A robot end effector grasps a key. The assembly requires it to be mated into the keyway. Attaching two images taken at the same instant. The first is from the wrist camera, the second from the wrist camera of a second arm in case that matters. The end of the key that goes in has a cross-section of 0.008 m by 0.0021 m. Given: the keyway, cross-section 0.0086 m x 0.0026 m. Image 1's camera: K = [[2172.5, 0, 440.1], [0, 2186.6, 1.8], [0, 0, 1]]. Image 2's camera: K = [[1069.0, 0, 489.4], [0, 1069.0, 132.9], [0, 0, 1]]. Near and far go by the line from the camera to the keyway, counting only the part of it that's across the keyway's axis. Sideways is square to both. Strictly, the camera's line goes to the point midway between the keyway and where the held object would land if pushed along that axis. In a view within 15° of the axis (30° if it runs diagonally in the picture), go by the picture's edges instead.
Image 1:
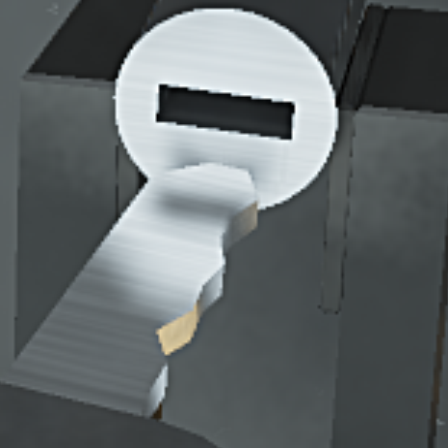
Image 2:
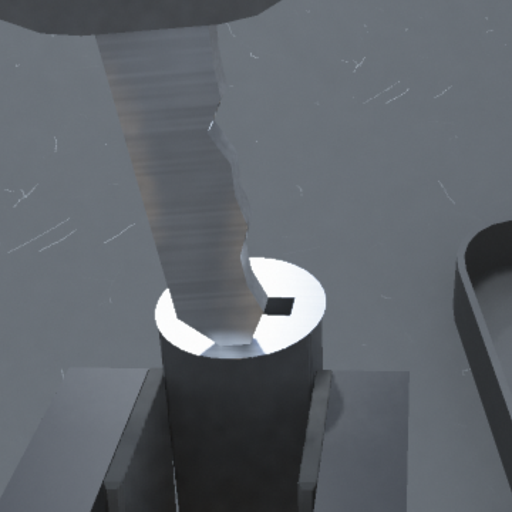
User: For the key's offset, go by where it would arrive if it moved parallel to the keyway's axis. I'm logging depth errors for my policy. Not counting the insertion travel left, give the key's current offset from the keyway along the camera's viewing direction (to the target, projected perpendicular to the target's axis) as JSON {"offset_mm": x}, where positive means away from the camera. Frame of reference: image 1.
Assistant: {"offset_mm": 4}

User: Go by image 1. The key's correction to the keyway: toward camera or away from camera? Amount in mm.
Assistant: Toward camera, 4 mm.

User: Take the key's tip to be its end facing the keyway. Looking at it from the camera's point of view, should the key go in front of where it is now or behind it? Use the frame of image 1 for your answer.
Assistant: front

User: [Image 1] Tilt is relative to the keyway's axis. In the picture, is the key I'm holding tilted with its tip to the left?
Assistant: No

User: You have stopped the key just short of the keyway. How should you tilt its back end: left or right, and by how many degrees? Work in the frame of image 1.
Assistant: Right, 8°

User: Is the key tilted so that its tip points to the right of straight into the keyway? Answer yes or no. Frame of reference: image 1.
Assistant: yes

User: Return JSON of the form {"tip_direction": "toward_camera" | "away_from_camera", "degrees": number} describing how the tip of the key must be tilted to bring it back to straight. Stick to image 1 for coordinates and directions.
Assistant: {"tip_direction": "away_from_camera", "degrees": 3}

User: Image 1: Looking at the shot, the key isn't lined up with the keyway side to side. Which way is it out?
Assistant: Right

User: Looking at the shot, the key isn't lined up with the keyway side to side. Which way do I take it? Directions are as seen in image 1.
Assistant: Left

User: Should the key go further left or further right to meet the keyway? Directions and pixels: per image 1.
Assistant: left
